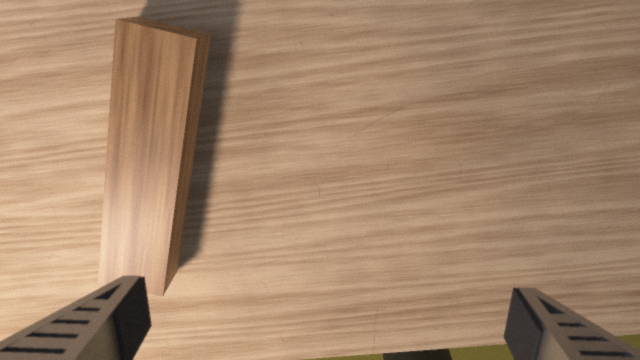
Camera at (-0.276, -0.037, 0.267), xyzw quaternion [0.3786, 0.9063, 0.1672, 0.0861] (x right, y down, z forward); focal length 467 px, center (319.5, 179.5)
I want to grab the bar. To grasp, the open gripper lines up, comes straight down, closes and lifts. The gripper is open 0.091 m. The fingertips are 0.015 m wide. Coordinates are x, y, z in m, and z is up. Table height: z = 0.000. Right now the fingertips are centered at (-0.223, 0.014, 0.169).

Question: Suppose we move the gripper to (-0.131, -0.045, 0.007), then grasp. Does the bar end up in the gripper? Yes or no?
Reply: Yes
